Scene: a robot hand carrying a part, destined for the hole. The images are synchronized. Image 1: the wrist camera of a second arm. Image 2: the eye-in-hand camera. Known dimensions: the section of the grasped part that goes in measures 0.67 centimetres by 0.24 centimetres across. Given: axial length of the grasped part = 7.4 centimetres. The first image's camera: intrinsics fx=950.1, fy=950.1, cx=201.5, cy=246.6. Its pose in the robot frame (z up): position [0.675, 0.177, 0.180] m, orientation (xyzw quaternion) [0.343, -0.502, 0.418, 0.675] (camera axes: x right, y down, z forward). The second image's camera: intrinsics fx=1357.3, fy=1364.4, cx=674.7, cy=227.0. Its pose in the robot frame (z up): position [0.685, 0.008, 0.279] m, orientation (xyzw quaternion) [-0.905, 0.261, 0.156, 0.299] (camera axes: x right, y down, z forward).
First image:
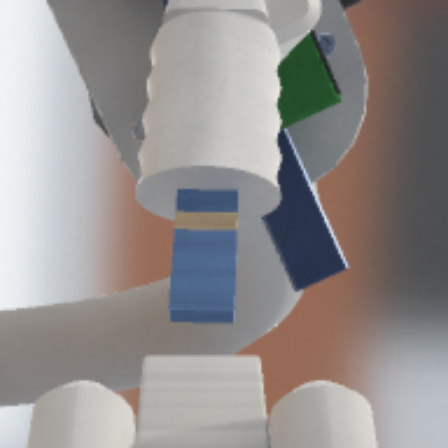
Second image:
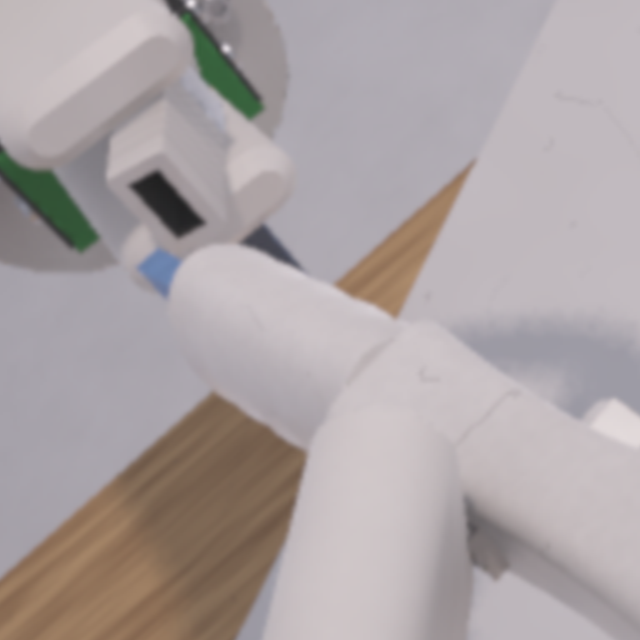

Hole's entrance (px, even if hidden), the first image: (201, 385)
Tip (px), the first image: (201, 316)
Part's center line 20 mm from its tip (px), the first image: (209, 165)
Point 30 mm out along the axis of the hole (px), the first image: (201, 251)
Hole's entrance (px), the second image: (168, 204)
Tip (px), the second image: (169, 283)
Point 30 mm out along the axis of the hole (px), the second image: (160, 421)
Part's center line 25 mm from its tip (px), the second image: (308, 362)
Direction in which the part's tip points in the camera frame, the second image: [-0.68, -0.21, 0.71]
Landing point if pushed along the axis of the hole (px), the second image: (171, 203)
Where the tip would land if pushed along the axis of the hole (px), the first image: (201, 381)
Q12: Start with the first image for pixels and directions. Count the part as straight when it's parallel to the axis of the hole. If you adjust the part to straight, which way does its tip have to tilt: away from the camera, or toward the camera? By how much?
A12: Toward the camera, 32 degrees
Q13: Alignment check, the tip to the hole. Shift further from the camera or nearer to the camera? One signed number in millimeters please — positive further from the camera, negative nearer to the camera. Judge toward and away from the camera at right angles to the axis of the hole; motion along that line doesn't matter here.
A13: 0
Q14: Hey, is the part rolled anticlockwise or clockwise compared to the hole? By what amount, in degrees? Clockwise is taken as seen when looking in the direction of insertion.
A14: 1 degree clockwise
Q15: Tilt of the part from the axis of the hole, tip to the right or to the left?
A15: Left
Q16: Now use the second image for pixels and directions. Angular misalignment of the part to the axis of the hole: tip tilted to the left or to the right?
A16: Left
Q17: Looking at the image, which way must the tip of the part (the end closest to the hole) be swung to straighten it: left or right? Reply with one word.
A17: right
